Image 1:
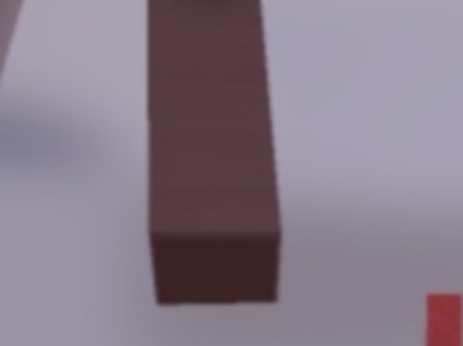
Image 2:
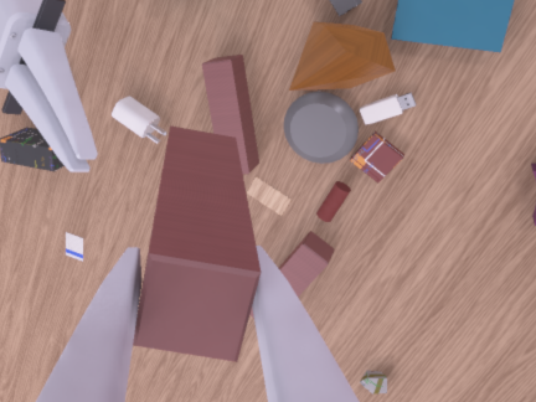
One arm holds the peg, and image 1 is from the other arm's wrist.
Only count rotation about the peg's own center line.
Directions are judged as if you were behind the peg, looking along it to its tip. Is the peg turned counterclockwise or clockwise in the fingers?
clockwise
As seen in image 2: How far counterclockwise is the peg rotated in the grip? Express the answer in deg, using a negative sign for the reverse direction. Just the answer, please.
-11
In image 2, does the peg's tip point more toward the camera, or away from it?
away
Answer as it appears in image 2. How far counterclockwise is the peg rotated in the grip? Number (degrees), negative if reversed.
-11
